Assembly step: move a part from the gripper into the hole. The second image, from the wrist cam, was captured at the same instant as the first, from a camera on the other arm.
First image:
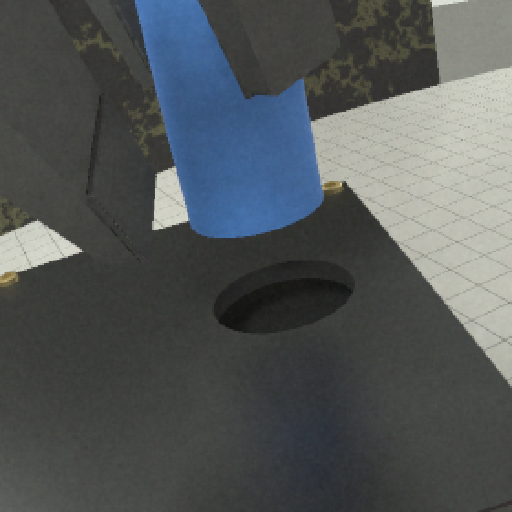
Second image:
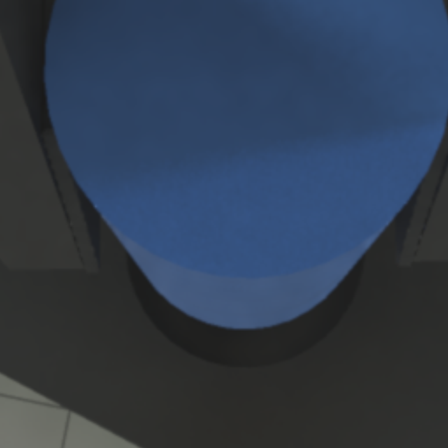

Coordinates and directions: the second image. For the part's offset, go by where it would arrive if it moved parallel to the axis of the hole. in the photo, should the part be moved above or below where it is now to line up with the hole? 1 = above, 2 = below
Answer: 2
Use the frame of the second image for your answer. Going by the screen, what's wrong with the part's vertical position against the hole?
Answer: It's high
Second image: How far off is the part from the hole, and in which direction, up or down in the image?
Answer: 2.0 mm up
